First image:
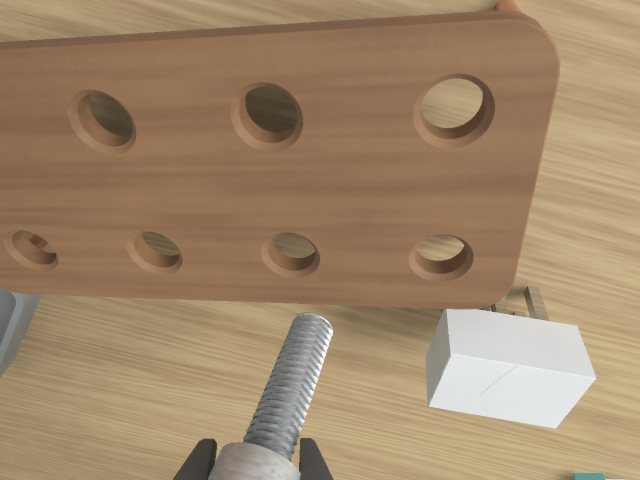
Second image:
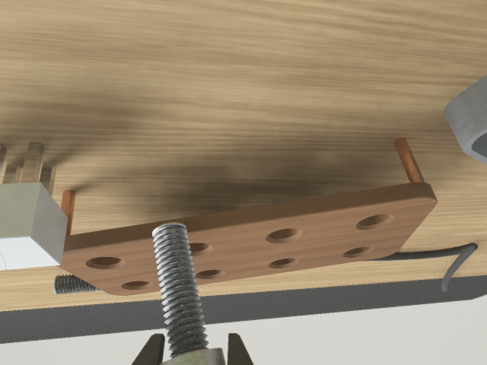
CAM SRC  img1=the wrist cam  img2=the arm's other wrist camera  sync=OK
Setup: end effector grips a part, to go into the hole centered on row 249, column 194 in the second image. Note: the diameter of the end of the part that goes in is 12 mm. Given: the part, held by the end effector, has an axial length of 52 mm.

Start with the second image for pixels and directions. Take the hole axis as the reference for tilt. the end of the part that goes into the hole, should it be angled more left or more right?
right

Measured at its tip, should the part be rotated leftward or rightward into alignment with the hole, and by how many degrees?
Rightward, 8°

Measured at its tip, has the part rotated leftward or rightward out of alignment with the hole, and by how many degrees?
Leftward, 8°

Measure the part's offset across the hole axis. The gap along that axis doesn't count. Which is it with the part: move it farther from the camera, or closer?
Move it farther from the camera, 23.5 mm.

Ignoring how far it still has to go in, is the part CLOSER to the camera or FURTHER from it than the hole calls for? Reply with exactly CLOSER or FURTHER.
CLOSER

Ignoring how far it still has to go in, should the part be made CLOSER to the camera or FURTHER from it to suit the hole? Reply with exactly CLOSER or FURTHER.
FURTHER

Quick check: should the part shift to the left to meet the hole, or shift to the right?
It should shift to the right.
